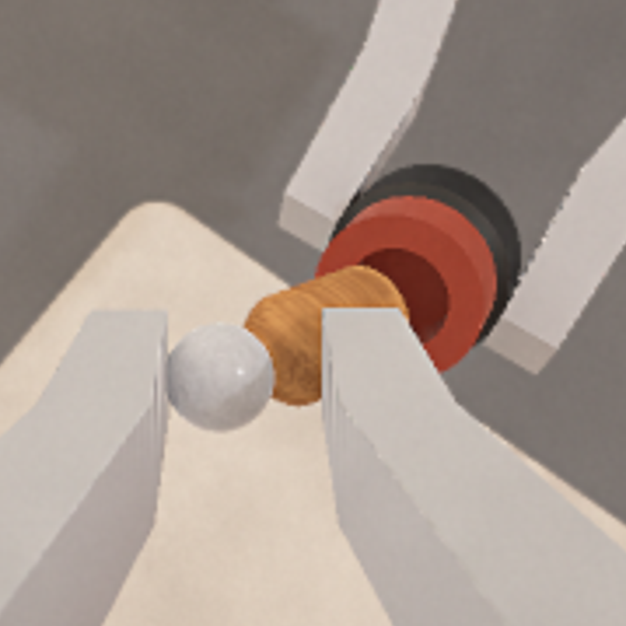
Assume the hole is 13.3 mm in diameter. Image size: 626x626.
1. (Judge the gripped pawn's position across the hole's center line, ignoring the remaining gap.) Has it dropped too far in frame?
No
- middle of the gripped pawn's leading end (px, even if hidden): (367, 318)
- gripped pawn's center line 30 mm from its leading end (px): (195, 387)
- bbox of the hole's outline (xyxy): [346, 248, 449, 348]
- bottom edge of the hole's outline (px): (395, 348)
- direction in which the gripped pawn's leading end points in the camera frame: [0.67, -0.14, 0.73]
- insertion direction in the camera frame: [0.34, -0.21, 0.92]
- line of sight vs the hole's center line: 22 degrees
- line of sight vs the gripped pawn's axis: 39 degrees
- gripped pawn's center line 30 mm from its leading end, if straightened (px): (293, 416)
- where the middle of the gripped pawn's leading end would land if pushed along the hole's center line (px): (392, 284)
